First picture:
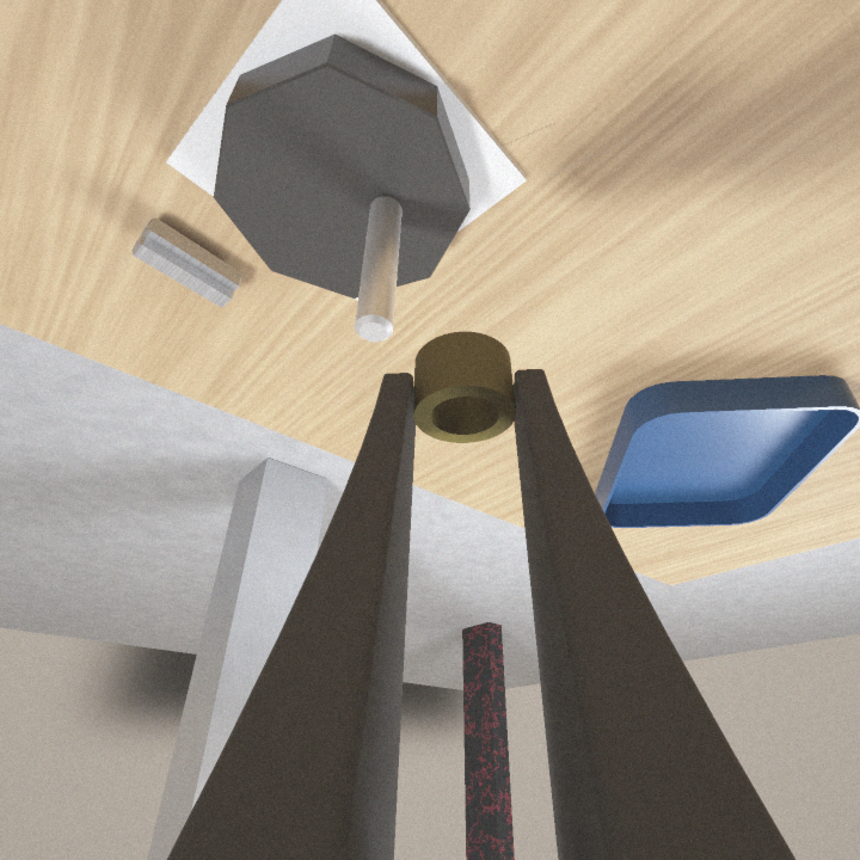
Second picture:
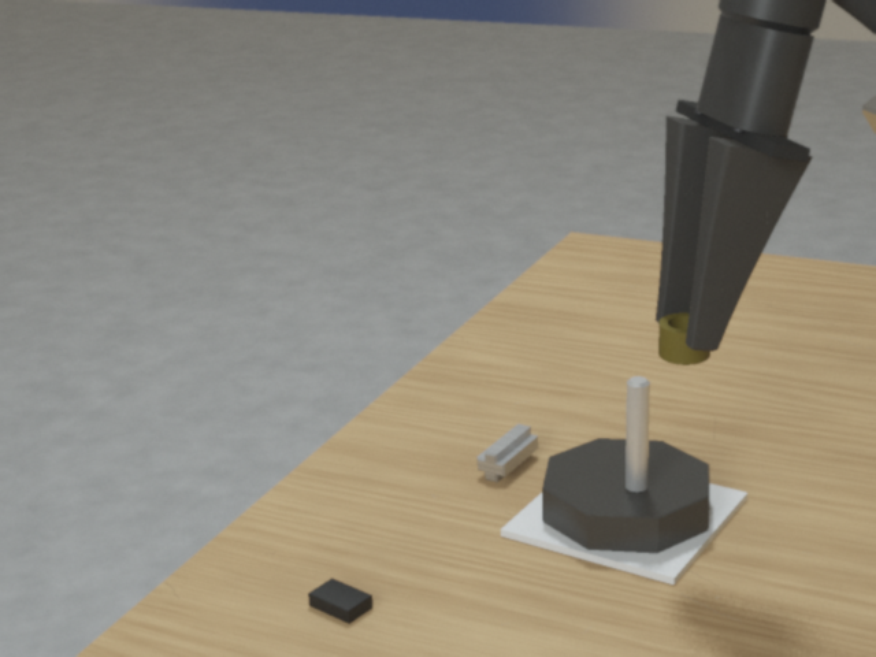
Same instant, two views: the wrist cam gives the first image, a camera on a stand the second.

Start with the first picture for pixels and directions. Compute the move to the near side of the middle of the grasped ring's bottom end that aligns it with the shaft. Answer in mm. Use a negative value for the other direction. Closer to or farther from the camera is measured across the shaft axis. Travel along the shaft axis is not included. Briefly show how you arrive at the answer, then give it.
The first picture: leading end at (462, 363), shaft at (373, 332)
The second picture: leading end at (684, 354), shaft at (638, 379)
Let g be the gap along the axis, d the offset away from the first picture's camera, and s the offset to the right in the first picture
s ≈ 23.7 mm
In the first picture it looks 4.8 mm out along the axis: 0.73 g + 0.68 d - 0.07 s = 4.8
In the second picture it looks 11.9 mm out along the axis: 0.91 g - 0.14 d - 0.39 s = 11.9
Solving: g = 21.2 mm, d = -13.3 mm
Answer: -13.3
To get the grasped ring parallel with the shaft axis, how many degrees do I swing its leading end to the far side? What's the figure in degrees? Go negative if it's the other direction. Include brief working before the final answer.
Leading end at (462, 363)
10 mm back along its center line: (464, 396)
If it were straight, that would be at (463, 396)
The difference has a component of 0.3 px to the far side
At about 2.59 px/mm, that's 0.3 / 2.59 = 0.1 mm
Its tail end leans asin(0.1 / 10) = 1° that way, so its leading end points to the near side
Answer: 1
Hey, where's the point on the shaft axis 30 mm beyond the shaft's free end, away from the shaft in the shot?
(364, 419)
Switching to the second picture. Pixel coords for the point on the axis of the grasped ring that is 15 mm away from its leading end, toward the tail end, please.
(685, 324)
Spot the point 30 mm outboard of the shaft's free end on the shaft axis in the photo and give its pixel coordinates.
(639, 321)
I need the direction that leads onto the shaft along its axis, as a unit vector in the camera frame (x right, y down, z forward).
[0.04, 0.92, 0.38]
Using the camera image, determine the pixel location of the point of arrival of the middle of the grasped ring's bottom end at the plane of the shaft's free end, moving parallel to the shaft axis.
(683, 396)
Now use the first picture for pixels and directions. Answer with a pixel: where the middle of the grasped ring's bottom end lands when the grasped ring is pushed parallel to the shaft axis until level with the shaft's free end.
(461, 302)
